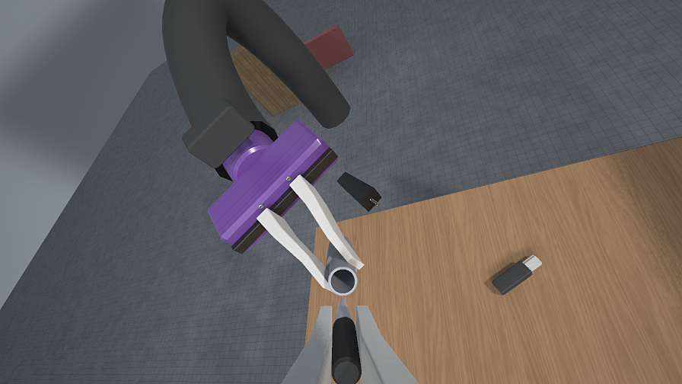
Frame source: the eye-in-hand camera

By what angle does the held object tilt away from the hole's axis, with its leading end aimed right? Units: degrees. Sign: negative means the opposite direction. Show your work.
Leading end at (342, 299)
50 mm back along its center line: (344, 341)
If it were straight, that would be at (344, 341)
The difference has a component of 0.0 px right
At about 2.44 px/mm, that's 0.0 / 2.44 = 0.0 mm
Its back end leans asin(0.0 / 50) = 0° that way
So: 0
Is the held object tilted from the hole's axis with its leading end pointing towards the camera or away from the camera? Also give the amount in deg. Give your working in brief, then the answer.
If it were straight, the held object would be seen about 19° from end-on
It's seen about 19° from end-on
Its back end leans 19 - 19 = 0°
So: 0°
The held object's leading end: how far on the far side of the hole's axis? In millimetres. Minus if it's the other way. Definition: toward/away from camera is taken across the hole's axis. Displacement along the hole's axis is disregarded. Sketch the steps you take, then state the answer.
Leading end at (342, 299), hole at (342, 281)
Gap along the axis ≈ 23.9 mm
Pushed straight in, it lands at (341, 286)
Its miss has a component of 4.7 px away from the camera
Scale that way ≈ 1.54 px/mm
Offset = 4.7 / 1.54 = 3.1 mm
So: 3.1
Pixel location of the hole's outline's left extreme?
(330, 282)
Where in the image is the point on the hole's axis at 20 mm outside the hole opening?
(343, 291)
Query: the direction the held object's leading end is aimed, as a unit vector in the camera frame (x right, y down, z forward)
[-0.01, -0.01, 1.00]
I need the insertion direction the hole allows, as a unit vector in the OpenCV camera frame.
[-0.01, -0.01, 1.00]
